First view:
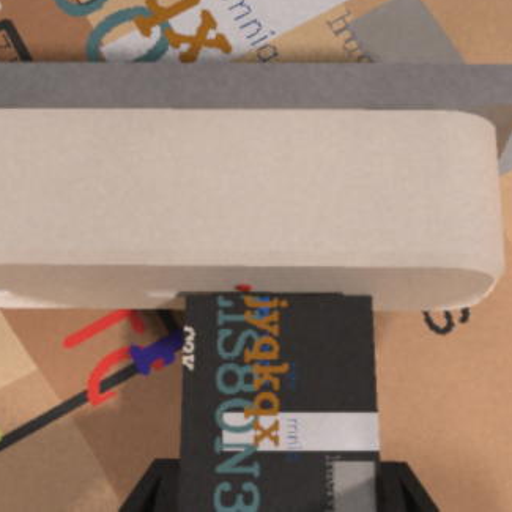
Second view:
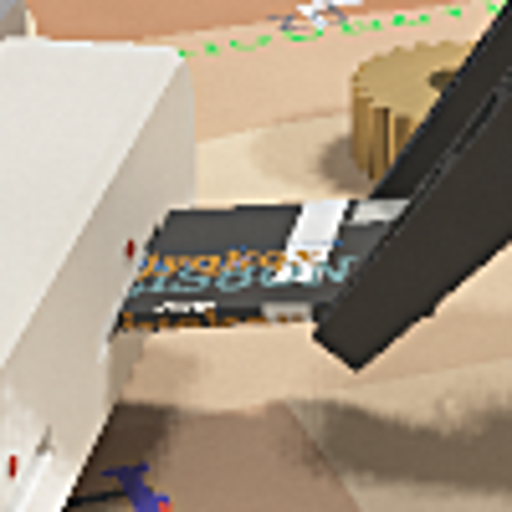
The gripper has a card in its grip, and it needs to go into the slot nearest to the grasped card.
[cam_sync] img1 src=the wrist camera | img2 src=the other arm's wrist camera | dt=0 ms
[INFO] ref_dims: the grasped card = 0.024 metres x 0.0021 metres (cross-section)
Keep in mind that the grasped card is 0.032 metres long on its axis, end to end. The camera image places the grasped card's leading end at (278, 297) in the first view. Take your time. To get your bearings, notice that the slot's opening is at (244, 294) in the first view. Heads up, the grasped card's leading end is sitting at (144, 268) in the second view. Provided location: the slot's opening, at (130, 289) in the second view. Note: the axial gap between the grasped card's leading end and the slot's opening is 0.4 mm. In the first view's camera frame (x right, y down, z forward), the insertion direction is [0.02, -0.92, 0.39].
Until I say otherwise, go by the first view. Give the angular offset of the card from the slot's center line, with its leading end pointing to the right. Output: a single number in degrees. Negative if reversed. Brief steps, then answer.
Leading end at (278, 297)
20 mm back along its center line: (279, 454)
If it were straight, that would be at (277, 458)
The difference has a component of 1.4 px to the right
At about 8.22 px/mm, that's 1.4 / 8.22 = 0.2 mm
Its rear end leans asin(0.2 / 20) = 1° that way, so its leading end points to the left
Final answer: -1
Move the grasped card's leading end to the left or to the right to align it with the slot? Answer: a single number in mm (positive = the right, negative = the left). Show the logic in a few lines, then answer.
Leading end at (278, 297), slot at (244, 294)
Gap along the axis ≈ 0.4 mm
Pushed straight in, it lands at (278, 294)
Its miss has a component of 33.9 px to the right
Scale that way ≈ 7.73 px/mm
Offset = 33.9 / 7.73 = 4.4 mm
Final answer: -4.4
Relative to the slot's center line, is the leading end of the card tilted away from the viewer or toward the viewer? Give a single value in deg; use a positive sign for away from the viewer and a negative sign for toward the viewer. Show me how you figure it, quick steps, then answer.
Leading end at (278, 297)
20 mm back along its center line: (279, 454)
If it were straight, that would be at (277, 458)
The difference has a component of 2.5 px toward the viewer
At about 0.94 px/mm, that's 2.5 / 0.94 = 2.7 mm
Its rear end leans asin(2.7 / 20) = 8° that way, so its leading end points away from the viewer
Final answer: 8
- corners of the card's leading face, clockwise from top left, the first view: (185, 294), (372, 294), (371, 300), (186, 300)
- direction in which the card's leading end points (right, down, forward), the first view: [0.01, -0.86, 0.51]
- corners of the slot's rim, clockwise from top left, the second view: (157, 225), (158, 247), (101, 357), (100, 334)
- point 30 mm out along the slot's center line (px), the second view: (420, 311)
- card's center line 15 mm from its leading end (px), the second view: (285, 261)
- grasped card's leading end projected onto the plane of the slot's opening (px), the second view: (140, 268)
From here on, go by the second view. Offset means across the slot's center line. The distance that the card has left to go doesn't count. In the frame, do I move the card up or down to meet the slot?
down
